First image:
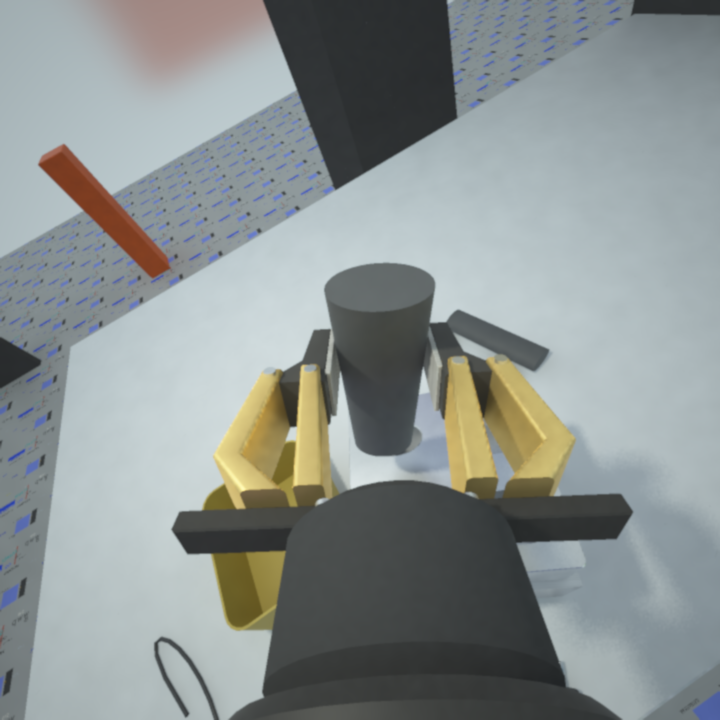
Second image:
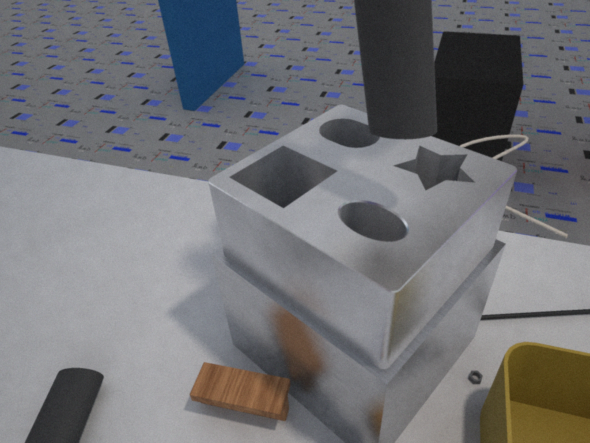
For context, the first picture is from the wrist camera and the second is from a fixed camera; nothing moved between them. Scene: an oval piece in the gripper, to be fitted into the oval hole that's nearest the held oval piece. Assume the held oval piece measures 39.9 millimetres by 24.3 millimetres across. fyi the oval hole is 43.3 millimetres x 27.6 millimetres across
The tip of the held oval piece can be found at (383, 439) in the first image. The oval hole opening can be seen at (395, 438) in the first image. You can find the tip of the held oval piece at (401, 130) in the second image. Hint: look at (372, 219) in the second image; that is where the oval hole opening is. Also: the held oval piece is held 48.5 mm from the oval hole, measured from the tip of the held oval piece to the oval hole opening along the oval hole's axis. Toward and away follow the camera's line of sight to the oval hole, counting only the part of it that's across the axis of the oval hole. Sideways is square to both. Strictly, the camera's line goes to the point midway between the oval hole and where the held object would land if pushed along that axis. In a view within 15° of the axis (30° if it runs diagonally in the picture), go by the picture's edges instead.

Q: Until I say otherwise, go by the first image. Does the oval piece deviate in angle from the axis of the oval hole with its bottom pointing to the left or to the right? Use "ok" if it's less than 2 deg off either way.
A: Left
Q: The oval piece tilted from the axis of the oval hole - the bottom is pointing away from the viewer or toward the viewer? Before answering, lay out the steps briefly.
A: Bottom at (383, 439)
50 mm back along its center line: (382, 407)
If it were straight, that would be at (361, 406)
The difference has a component of 10.6 px toward the viewer
At about 1.45 px/mm, that's 10.6 / 1.45 = 7.3 mm
Its back end leans asin(7.3 / 50) = 8° that way, so its bottom points away from the viewer
Answer: Away
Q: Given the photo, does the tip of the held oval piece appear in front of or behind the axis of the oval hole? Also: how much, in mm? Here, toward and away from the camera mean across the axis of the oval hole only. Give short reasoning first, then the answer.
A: The first image: bottom at (383, 439), oval hole at (395, 438)
The second image: bottom at (401, 130), oval hole at (372, 219)
Let g be the gap along the axis, d the offset away from the first image's camera, and s the offset to the right in the first image
s ≈ -8.5 mm
In the first image it looks 3.8 mm out along the axis: 0.44 g + 0.9 d + 0.03 s = 3.8
In the second image it looks 48.4 mm out along the axis: 0.76 g - 0.64 d + 0.12 s = 48.4
Solving: g = 48.8 mm, d = -19.3 mm
Answer: 19.3 mm in front
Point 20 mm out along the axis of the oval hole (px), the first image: (390, 428)
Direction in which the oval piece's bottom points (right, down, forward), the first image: [0.06, 0.56, 0.83]
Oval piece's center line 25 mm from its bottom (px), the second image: (397, 83)
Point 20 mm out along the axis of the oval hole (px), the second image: (374, 191)
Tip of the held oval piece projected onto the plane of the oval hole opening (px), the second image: (393, 202)
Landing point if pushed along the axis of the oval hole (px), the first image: (398, 463)
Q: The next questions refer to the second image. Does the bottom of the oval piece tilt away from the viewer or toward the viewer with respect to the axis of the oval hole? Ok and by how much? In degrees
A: 10 deg toward
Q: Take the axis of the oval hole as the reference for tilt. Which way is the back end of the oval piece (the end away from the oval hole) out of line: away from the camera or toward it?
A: Away from the camera
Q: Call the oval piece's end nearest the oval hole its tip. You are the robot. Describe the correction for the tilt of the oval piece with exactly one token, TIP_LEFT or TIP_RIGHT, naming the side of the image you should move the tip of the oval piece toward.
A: TIP_LEFT
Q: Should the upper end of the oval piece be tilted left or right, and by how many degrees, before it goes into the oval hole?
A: Right, 10 degrees
